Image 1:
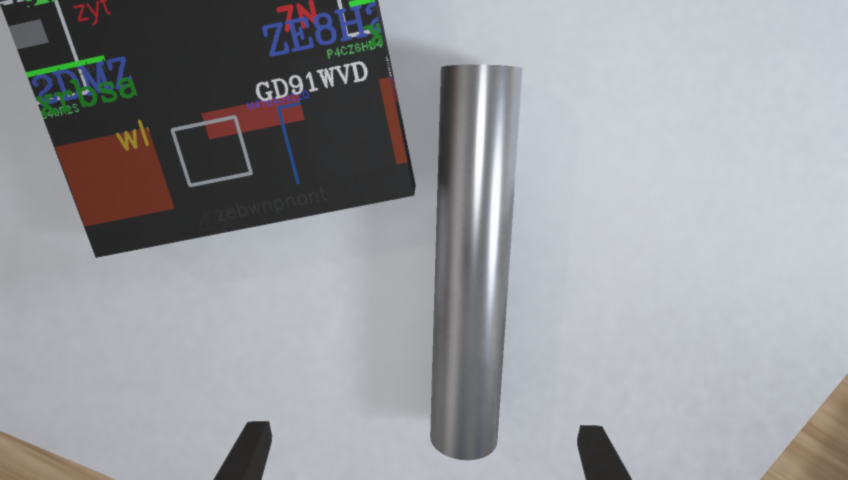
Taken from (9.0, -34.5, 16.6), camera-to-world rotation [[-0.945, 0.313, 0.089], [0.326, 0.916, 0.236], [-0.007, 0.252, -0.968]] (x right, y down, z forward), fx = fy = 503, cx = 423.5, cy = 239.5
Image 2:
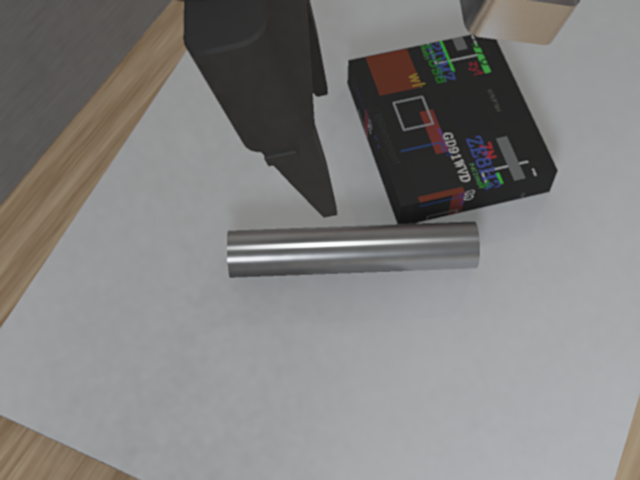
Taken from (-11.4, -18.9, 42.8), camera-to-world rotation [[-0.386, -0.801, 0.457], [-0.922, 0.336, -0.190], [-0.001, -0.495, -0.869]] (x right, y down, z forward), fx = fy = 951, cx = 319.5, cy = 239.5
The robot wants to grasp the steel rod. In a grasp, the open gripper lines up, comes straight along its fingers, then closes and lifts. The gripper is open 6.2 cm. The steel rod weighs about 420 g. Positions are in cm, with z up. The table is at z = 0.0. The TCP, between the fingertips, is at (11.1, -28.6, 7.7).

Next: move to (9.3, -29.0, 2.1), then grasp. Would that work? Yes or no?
No

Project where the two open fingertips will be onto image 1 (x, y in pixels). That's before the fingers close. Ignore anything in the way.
(374, 287) and (577, 290)

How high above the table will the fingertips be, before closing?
2.1 cm
